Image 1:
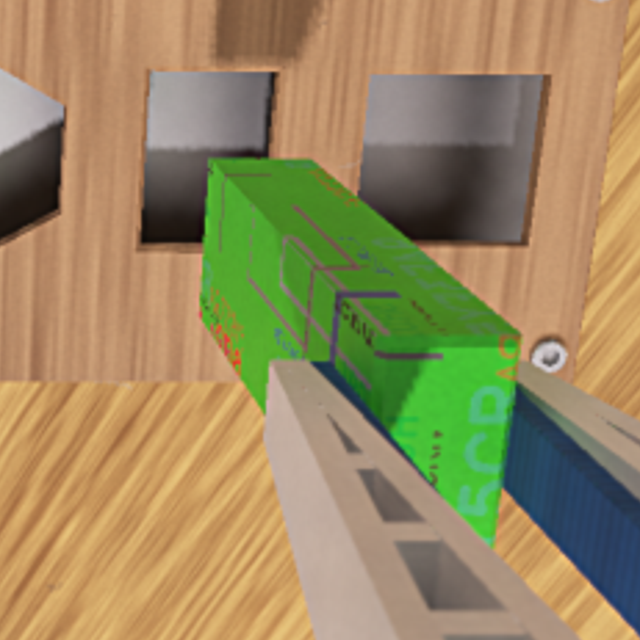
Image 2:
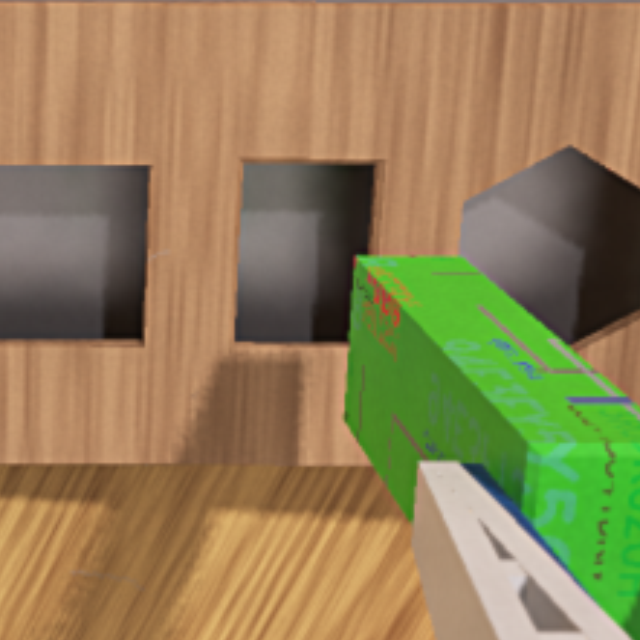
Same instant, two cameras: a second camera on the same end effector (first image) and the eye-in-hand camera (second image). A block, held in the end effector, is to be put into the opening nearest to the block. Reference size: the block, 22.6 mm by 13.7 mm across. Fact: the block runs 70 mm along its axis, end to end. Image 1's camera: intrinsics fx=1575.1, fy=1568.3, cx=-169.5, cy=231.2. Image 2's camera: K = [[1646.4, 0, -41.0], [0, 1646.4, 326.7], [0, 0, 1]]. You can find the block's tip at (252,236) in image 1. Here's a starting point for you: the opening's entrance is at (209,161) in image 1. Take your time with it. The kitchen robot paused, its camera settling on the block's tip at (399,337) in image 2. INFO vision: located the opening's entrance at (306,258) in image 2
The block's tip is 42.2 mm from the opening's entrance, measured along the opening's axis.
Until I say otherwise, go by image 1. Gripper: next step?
Move the block 3.8 mm right. Then guide it straight in.
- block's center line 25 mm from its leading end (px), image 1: (304,295)
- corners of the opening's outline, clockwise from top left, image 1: (151,72), (281,72), (266,248), (140,247)
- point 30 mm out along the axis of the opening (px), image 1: (257,212)
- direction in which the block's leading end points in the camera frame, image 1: [0.00, -0.29, 0.96]
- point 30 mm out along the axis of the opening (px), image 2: (349,311)
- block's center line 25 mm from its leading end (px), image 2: (454,399)
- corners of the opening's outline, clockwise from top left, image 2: (244,164), (379,164), (365,348), (234,348)
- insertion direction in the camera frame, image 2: [0.00, -0.29, 0.96]
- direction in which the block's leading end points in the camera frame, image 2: [0.00, -0.29, 0.96]
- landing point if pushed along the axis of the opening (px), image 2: (330,257)
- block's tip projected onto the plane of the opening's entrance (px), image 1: (186,161)
